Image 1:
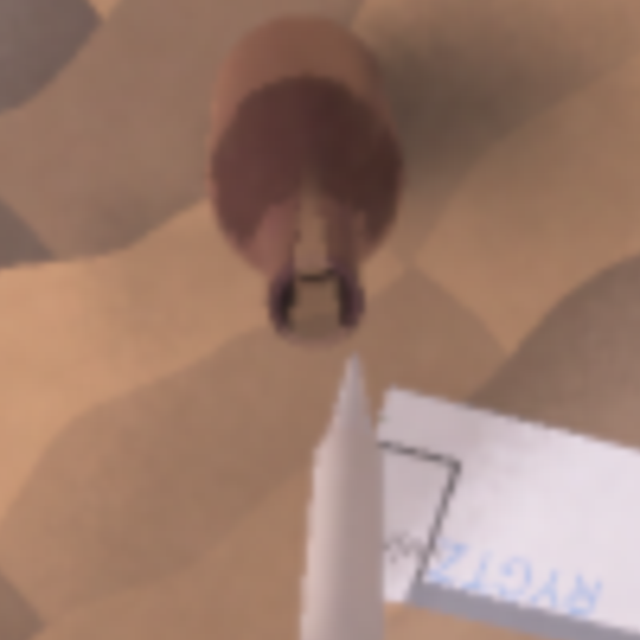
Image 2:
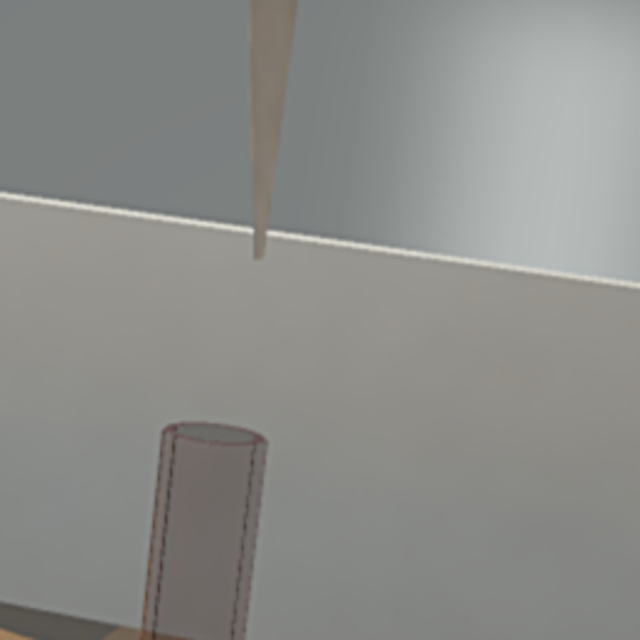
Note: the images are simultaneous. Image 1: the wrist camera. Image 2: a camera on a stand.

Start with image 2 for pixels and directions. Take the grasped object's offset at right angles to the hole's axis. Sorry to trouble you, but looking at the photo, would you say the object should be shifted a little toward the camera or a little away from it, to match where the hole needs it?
away
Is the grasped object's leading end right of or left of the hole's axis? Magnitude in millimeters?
right, 3.3 mm
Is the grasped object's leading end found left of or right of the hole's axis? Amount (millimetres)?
right, 3.3 mm
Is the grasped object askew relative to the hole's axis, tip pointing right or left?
right
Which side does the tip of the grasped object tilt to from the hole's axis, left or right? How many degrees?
right, 3.2 deg
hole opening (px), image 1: (315, 303)
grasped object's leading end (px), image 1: (354, 358)
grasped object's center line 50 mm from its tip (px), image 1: (347, 506)
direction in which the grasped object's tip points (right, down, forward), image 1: [0.06, -0.55, 0.83]
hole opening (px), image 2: (215, 433)
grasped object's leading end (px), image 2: (258, 259)
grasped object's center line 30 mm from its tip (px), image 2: (271, 37)
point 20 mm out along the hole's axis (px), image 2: (230, 295)
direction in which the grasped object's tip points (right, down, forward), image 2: [-0.06, 0.98, 0.18]
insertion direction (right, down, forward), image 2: [-0.12, 0.97, 0.20]
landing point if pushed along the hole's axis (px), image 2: (237, 441)
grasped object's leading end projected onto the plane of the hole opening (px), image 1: (347, 302)
